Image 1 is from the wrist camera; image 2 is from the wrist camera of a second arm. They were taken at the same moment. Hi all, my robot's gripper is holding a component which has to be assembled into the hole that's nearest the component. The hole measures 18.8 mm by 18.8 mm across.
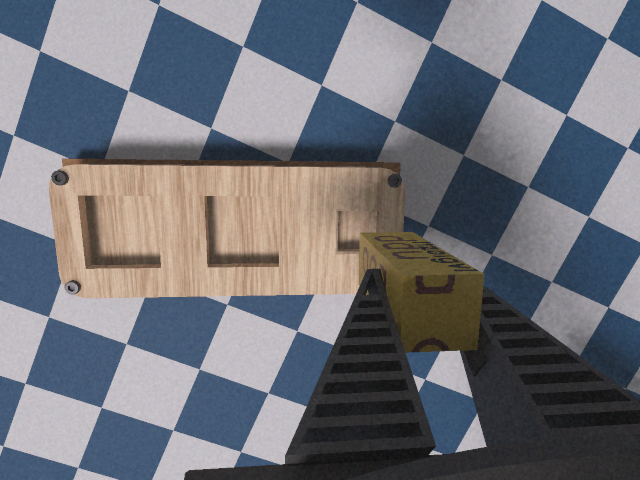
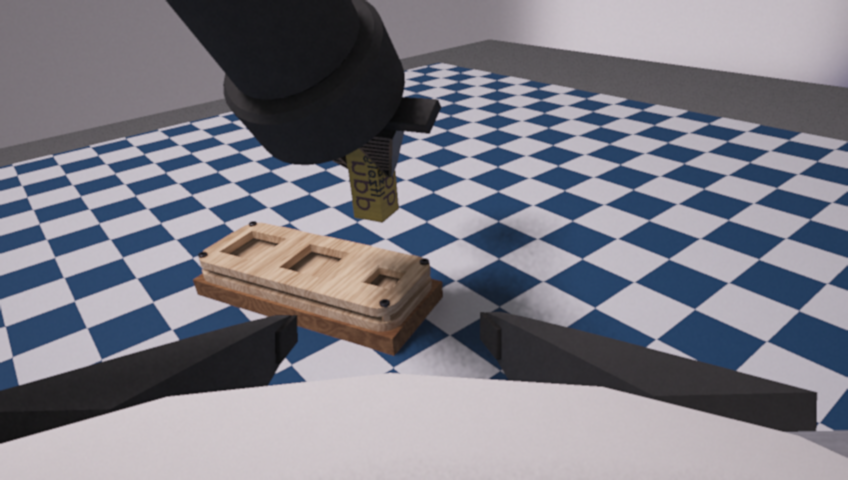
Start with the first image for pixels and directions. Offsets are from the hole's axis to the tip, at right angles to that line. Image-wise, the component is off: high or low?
Low

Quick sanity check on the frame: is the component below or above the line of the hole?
Below

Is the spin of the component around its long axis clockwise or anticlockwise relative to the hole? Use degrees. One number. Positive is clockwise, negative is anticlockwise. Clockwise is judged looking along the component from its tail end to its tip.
-0.6

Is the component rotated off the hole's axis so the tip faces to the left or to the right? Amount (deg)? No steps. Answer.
0.0°
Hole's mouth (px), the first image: (358, 231)
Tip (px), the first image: (385, 258)
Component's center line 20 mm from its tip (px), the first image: (403, 276)
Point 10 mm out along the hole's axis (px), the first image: (363, 236)
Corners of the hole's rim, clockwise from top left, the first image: (338, 211), (380, 211), (378, 251), (337, 252)
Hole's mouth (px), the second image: (384, 276)
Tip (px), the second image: (377, 213)
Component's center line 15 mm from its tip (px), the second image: (374, 188)
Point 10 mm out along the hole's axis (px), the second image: (382, 262)
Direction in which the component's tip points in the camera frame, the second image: [0.06, 0.87, 0.48]
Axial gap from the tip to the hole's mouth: 42.7 mm
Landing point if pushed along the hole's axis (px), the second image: (384, 277)
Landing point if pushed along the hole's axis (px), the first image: (360, 233)
